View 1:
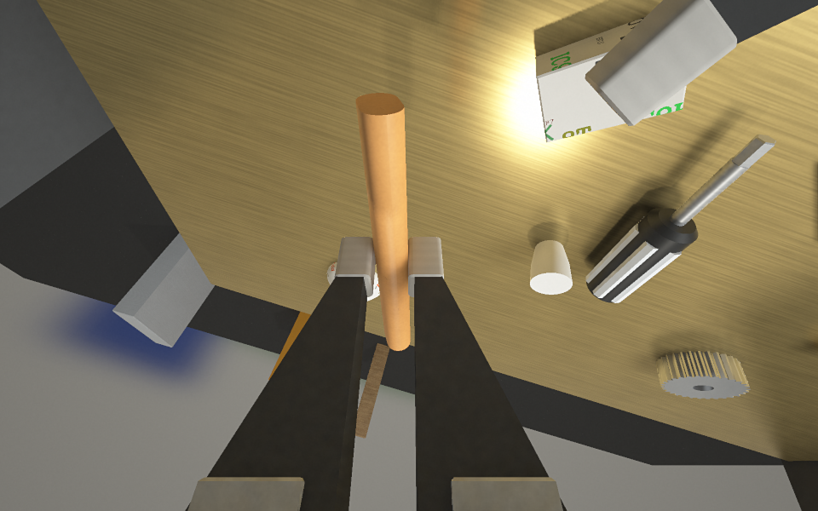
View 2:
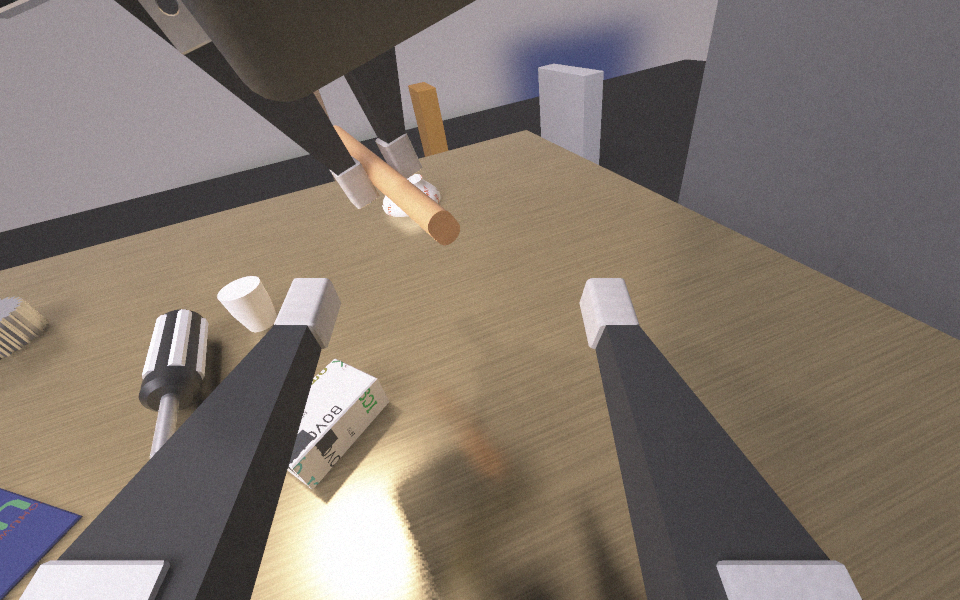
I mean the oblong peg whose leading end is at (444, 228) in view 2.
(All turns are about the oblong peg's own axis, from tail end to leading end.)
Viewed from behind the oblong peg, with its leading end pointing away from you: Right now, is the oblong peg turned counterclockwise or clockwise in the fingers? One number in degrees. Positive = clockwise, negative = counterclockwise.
+15
